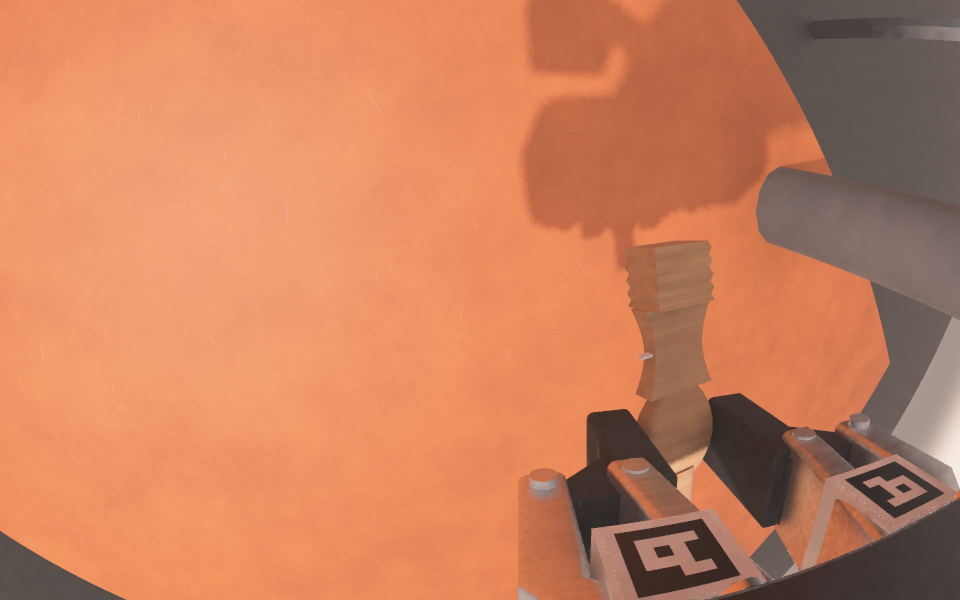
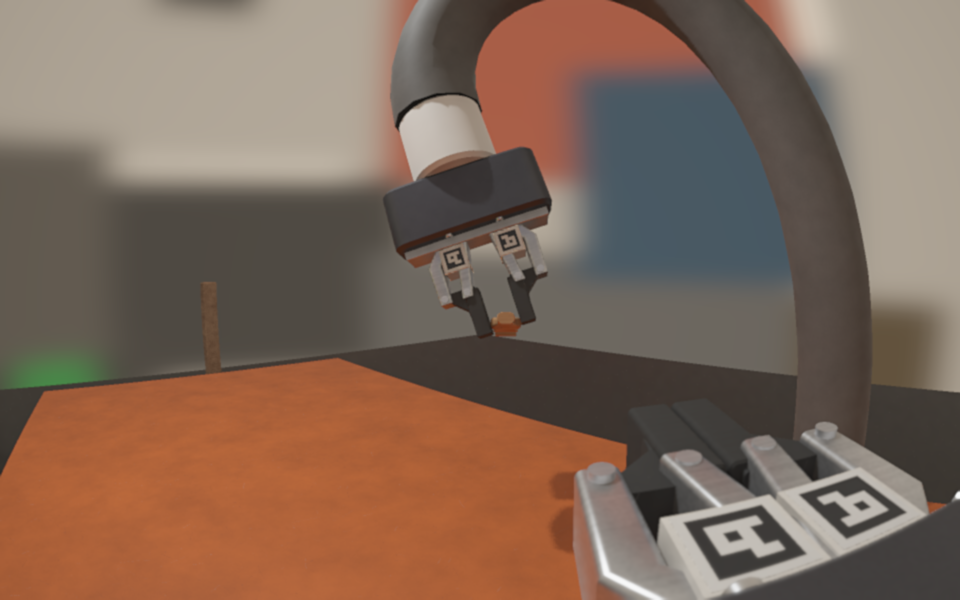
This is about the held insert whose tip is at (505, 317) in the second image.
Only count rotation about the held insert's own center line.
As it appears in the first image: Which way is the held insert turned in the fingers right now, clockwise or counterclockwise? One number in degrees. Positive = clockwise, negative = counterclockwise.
-18
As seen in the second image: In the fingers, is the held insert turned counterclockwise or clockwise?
Clockwise
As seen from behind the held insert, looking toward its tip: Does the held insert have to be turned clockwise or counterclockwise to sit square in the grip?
Clockwise
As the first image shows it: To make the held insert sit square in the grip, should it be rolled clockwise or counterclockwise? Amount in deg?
18° clockwise
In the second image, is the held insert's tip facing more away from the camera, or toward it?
Toward
